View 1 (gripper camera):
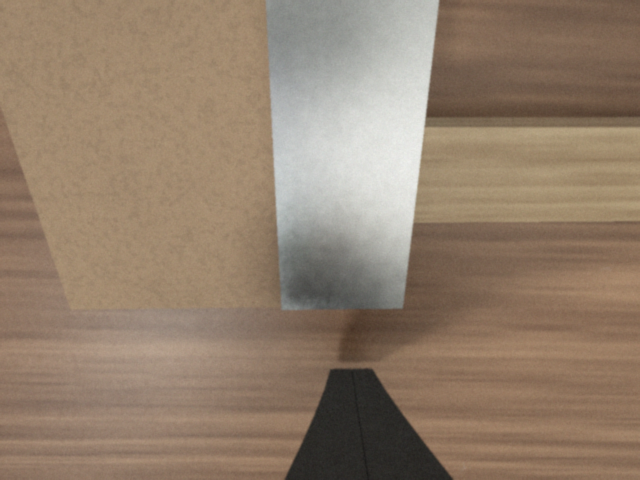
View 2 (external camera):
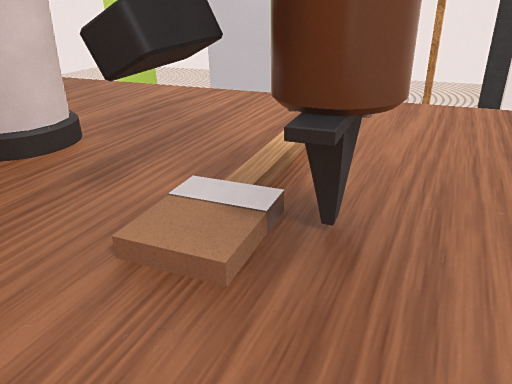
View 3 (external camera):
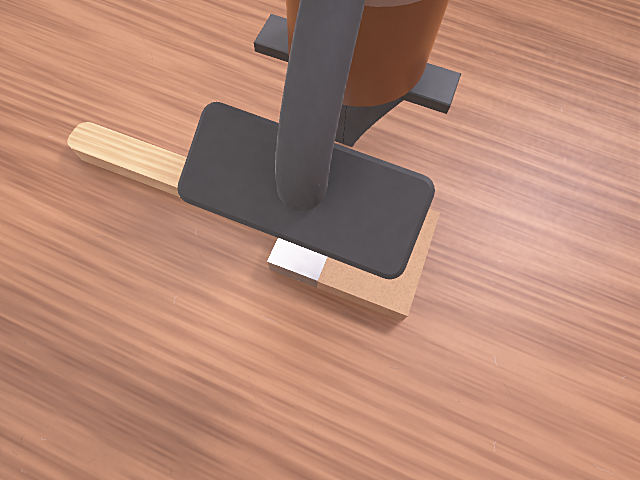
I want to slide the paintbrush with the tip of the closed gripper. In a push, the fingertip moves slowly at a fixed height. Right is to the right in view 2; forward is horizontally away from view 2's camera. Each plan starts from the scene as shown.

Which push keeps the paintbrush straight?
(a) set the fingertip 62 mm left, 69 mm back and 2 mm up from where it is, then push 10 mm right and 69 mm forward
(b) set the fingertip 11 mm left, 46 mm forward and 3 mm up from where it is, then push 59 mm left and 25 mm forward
(a)

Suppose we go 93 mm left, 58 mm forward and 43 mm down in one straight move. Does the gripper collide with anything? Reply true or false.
true
